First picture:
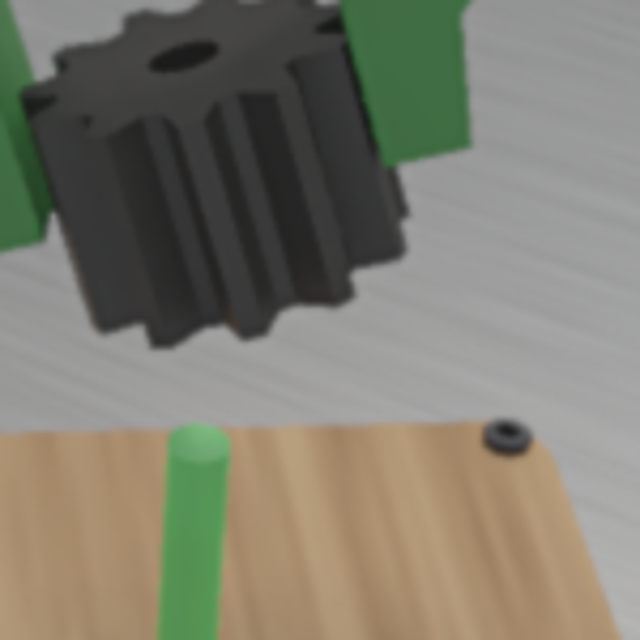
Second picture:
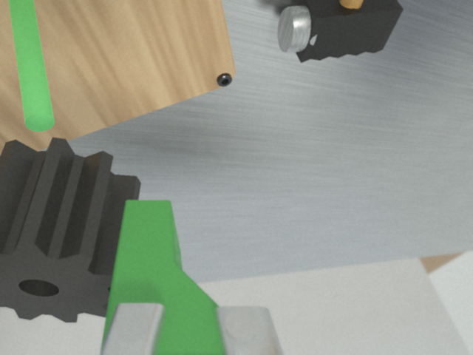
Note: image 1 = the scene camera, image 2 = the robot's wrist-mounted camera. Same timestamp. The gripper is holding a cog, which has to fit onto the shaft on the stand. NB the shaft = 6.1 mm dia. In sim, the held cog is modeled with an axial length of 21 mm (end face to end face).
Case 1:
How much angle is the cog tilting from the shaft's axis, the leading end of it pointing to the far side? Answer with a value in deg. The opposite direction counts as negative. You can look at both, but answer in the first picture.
-8
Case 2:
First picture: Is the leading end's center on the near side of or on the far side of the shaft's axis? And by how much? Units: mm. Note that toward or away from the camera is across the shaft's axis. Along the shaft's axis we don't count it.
Far side, 1.5 mm
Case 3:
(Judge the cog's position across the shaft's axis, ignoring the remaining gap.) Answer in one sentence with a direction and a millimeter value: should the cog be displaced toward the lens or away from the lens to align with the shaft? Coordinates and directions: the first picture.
It should be displaced 1.5 mm toward the lens.
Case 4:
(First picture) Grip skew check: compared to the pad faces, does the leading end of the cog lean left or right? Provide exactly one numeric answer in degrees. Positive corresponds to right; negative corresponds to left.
0
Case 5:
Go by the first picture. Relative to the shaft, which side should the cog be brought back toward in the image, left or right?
Left
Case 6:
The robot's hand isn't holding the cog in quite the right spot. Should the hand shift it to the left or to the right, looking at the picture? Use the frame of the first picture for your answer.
It should shift it to the left.
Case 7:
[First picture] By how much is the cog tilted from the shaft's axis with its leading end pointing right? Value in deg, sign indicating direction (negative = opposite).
+18
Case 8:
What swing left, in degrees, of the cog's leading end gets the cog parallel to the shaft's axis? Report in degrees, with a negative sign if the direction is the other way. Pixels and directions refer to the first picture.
+18
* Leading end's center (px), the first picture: [245, 263]
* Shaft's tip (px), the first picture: [198, 442]
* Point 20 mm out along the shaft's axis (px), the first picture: [209, 268]
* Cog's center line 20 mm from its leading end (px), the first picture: [187, 69]
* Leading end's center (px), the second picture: [65, 190]
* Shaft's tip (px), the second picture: [39, 122]
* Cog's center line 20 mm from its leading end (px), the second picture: [40, 281]
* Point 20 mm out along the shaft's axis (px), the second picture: [51, 198]
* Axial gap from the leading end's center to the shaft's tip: 19.8 mm
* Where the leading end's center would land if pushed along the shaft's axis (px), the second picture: [52, 115]
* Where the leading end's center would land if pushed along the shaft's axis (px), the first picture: [233, 435]
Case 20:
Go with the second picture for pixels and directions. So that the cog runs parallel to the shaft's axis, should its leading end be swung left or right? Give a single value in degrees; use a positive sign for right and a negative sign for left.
-19
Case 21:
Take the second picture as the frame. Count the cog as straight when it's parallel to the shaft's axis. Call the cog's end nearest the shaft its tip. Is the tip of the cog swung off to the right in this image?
Yes.
